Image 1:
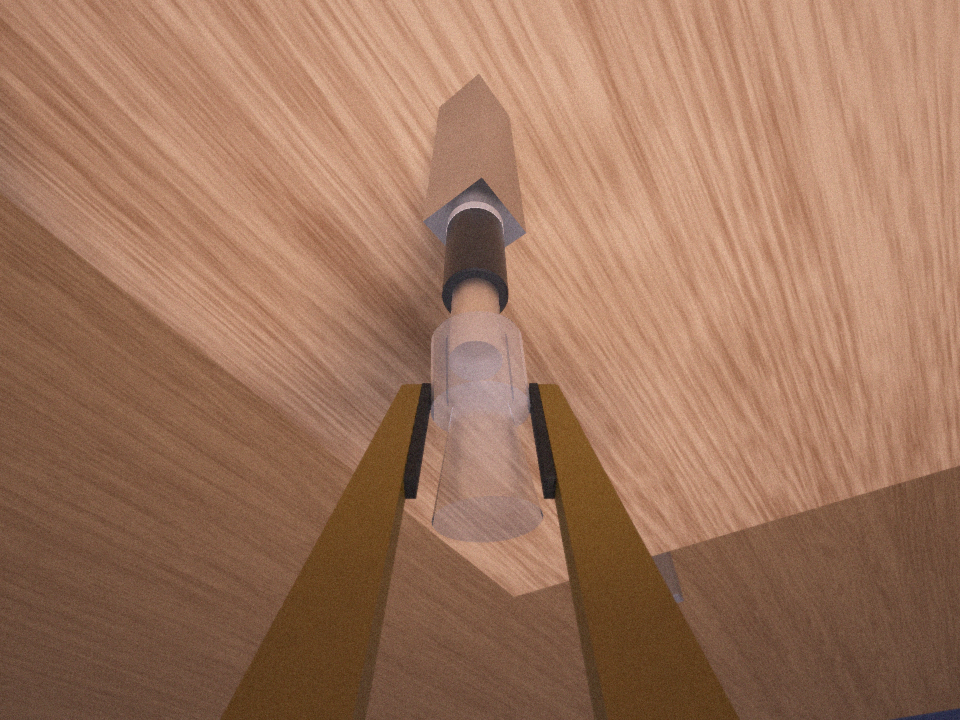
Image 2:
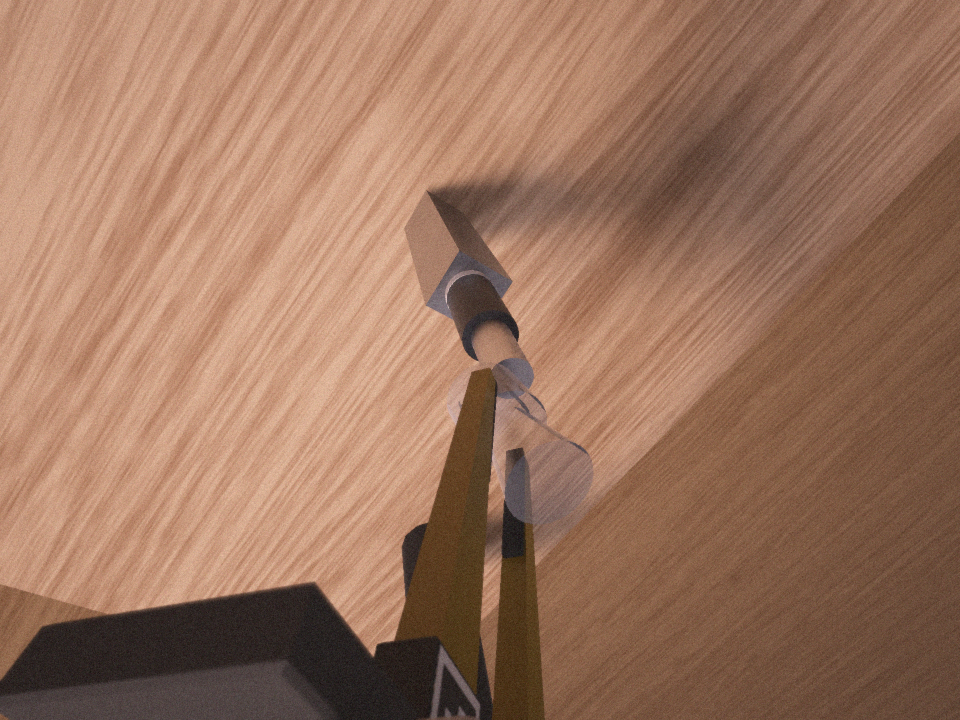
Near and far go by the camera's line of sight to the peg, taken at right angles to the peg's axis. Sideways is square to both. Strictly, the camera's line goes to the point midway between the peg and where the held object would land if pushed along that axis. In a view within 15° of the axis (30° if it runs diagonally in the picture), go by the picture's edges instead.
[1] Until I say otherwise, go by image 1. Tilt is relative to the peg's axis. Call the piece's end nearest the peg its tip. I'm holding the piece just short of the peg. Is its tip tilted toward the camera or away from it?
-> Toward the camera.
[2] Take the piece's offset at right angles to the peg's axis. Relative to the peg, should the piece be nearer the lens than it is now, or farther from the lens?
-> Farther
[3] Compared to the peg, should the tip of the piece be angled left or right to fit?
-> Right.
